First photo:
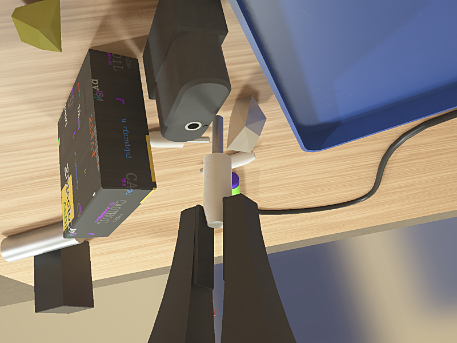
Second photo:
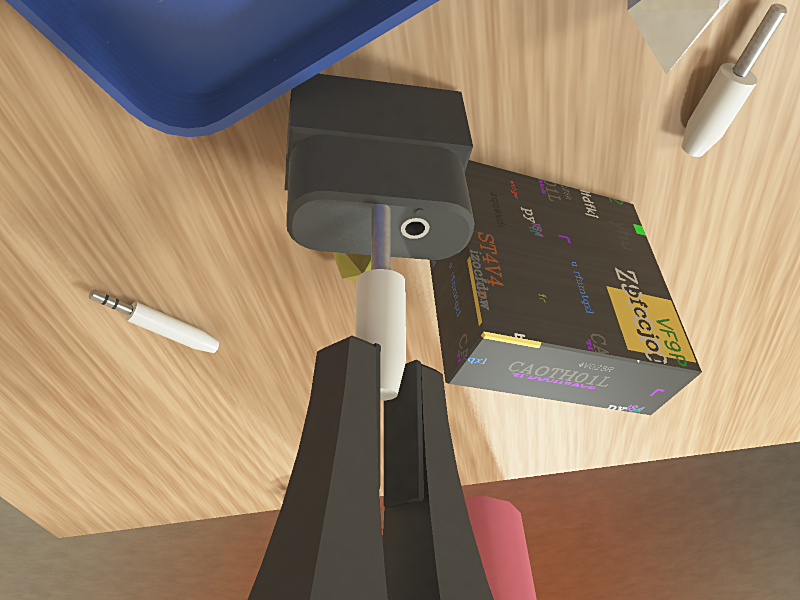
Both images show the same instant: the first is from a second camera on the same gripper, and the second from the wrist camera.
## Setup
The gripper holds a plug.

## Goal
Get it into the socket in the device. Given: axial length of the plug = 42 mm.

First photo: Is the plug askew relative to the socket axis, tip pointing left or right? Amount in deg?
11° right

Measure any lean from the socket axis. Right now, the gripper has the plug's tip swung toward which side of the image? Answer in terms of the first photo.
Right

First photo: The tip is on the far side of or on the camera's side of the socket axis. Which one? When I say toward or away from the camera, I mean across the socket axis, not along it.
Camera's side

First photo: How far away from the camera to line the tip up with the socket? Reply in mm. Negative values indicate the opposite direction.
+5

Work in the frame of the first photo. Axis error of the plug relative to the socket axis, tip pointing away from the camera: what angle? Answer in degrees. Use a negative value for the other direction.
+6

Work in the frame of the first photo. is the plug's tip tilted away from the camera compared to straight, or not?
yes
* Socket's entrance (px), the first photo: (193, 126)
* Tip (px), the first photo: (217, 117)
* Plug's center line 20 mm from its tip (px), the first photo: (217, 164)
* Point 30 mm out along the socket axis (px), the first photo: (207, 199)
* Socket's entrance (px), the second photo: (415, 228)
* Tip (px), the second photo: (381, 207)
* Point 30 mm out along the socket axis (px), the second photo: (428, 336)
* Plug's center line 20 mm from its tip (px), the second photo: (380, 290)
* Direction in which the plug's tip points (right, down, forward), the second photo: [-0.01, -0.88, 0.47]
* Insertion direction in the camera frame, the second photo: [-0.07, -0.77, 0.64]
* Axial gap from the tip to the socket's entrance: 1 mm
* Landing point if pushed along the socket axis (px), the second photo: (380, 202)
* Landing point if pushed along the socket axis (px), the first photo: (217, 114)
